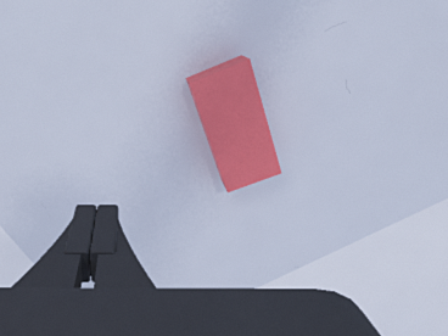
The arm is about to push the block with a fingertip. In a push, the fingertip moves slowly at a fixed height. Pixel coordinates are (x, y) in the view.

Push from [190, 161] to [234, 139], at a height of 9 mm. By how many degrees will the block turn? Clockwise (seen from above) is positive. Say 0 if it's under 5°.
-25

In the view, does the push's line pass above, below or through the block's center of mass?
Below it

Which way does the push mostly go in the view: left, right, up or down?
right
